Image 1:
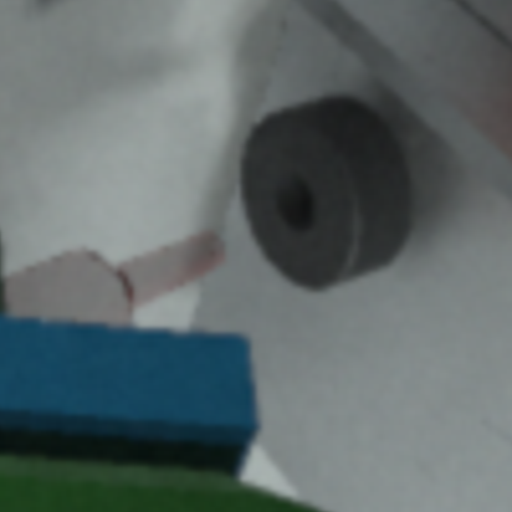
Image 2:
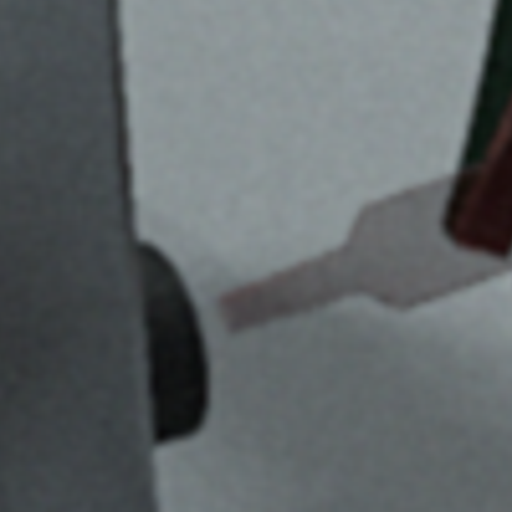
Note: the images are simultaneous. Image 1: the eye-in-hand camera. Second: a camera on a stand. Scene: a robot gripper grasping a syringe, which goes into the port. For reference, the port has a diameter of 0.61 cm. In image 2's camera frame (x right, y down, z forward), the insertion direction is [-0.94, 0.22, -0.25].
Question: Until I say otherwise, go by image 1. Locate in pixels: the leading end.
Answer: [213, 248]

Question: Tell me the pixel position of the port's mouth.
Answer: [294, 202]

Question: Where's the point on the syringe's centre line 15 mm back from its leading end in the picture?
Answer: [99, 298]

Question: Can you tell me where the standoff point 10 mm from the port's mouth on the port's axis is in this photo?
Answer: [214, 228]

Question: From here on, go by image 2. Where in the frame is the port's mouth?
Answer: [169, 338]

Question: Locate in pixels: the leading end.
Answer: [225, 315]

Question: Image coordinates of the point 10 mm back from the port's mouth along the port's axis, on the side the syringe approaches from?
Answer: [271, 312]

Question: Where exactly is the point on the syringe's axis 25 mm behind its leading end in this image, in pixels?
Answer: [474, 224]

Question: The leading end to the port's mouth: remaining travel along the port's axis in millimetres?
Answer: 7.6 mm

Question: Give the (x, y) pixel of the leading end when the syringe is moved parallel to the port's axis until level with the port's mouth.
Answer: [148, 334]

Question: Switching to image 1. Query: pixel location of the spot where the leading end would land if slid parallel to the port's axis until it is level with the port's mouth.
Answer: [272, 228]

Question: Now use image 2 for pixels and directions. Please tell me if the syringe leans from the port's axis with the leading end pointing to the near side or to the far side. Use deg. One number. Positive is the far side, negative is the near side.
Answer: +6

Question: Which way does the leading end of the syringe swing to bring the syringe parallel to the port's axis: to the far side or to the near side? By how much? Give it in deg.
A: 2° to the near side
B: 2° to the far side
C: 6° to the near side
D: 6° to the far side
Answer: C

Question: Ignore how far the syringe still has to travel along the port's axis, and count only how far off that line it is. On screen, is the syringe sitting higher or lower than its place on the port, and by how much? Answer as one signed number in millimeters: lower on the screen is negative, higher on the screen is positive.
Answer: +0.8 mm

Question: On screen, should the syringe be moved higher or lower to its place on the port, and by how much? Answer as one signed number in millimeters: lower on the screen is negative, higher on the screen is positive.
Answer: -0.8 mm

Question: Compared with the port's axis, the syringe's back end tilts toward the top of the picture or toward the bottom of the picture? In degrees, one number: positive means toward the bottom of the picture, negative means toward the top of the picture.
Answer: -6

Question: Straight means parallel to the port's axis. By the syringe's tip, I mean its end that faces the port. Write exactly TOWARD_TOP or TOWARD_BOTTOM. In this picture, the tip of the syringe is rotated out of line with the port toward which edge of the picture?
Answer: TOWARD_BOTTOM

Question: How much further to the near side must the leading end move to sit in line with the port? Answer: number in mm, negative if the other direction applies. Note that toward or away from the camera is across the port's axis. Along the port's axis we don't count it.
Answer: +5.1

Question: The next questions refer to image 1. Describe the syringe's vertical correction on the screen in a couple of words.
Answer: Move it up

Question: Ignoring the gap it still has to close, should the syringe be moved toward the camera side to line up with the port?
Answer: Yes

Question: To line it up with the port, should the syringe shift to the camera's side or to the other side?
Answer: the camera's side
